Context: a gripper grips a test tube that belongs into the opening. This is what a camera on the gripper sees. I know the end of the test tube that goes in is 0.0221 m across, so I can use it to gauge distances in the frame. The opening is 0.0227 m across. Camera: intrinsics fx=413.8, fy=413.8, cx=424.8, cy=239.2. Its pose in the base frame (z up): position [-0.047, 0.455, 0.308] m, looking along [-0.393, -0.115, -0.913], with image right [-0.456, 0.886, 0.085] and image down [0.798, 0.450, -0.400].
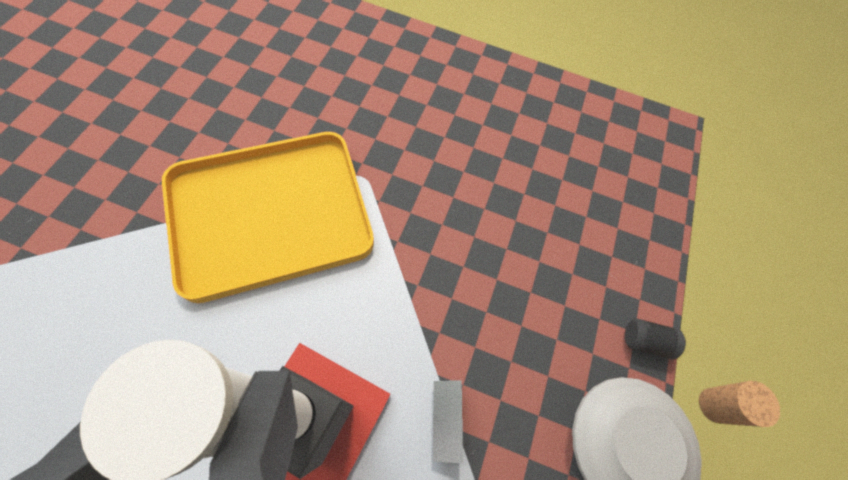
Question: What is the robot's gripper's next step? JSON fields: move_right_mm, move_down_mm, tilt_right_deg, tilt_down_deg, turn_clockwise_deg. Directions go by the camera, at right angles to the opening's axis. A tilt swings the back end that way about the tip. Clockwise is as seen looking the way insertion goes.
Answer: {"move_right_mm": 0.0, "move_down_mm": 0.1, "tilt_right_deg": 0, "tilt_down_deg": 0, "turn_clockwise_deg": 0}

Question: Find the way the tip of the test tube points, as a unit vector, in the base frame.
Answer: [0.00, 0.00, -1.00]

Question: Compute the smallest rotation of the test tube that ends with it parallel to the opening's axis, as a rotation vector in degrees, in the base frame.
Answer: [0, 0, 0]

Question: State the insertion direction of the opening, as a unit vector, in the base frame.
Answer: [0.00, 0.00, -1.00]

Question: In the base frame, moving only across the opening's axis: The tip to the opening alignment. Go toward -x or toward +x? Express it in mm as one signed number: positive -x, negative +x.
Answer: -0.1

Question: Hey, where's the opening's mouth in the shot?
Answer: [292, 415]

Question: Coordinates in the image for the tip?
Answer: [288, 415]

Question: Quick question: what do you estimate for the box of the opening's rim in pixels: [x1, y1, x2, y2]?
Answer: [268, 391, 315, 441]

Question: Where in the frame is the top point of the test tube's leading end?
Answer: [291, 392]

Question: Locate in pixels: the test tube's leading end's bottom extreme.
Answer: [285, 438]

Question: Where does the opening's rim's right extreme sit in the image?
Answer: [315, 415]

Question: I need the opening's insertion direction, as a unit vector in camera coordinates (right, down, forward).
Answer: [-0.09, 0.40, 0.91]

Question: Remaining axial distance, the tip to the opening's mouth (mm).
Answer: Can't tell exactly when looking along the axis: about 0 to 18 mm. A look from the side would help.

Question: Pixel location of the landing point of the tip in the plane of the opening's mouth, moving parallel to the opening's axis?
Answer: [292, 415]
